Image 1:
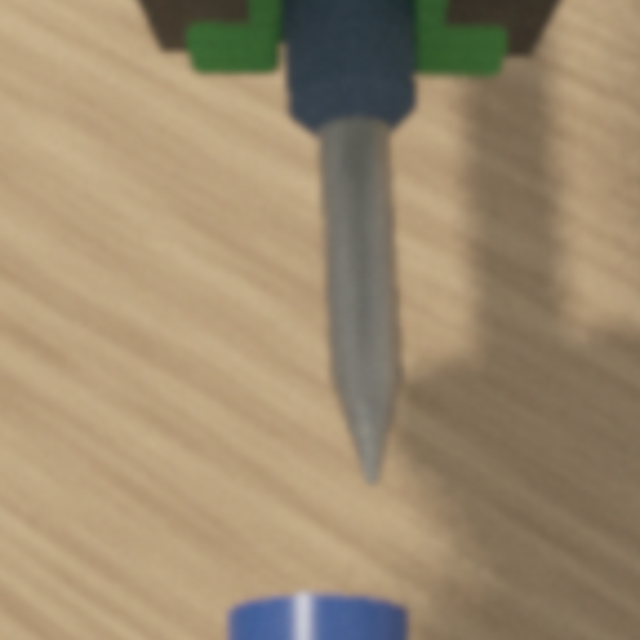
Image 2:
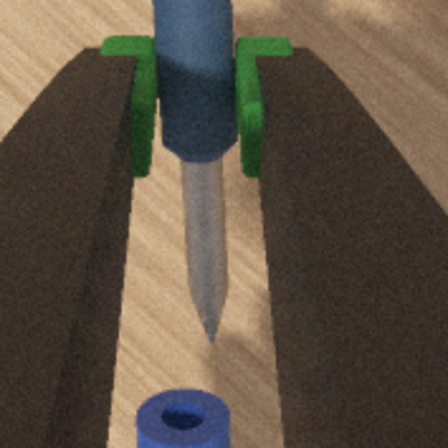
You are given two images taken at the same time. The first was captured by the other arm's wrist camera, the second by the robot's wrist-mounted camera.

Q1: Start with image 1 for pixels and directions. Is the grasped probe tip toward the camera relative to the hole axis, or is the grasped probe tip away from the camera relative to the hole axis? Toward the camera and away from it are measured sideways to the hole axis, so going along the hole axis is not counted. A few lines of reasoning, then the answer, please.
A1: Image 1: tip at (372, 484), hole at (318, 613)
Image 2: tip at (211, 341), hole at (183, 416)
Let g be the gap along the axis, d the offset away from image 1's camera, and s the offset to the right in image 1
s ≈ 3.6 mm
In image 1 it looks 8.7 mm out along the axis: 0.98 g - 0.21 d = 8.7
In image 2 it looks 8.7 mm out along the axis: 0.82 g + 0.58 d - 0.02 s = 8.7
Solving: g = 9.3 mm, d = 2.0 mm
Final answer: away
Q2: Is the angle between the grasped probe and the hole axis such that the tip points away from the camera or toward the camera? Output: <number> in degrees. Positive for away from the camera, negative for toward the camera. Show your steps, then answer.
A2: Tip at (372, 484)
30 mm back along its center line: (350, 67)
If it were straight, that would be at (368, 67)
The difference has a component of 0.0 px toward the camera
At about 6.85 px/mm, that's 0.0 / 6.85 = 0.0 mm
Its rear end leans asin(0.0 / 30) = 0° that way
Final answer: 0
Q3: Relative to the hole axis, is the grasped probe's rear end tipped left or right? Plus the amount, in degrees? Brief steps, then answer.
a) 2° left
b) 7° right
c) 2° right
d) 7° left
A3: Tip at (372, 484)
30 mm back along its center line: (350, 67)
If it were straight, that would be at (368, 67)
The difference has a component of 18.0 px left
At about 14.45 px/mm, that's 18.0 / 14.45 = 1.2 mm
Its rear end leans asin(1.2 / 30) = 2° that way, so its tip points right
Final answer: a
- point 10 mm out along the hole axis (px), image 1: (317, 466)
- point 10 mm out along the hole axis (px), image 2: (181, 345)
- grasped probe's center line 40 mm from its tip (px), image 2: (194, 35)
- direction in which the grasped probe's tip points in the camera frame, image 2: [0.06, 0.96, 0.27]
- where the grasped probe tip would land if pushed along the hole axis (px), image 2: (212, 406)
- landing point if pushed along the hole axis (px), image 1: (373, 619)
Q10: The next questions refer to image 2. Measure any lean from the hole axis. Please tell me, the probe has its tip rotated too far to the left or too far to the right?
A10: Too far to the right.
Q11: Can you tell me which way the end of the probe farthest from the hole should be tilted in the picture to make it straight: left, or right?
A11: Right
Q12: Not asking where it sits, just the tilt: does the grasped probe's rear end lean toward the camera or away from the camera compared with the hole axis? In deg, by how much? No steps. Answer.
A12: 0°
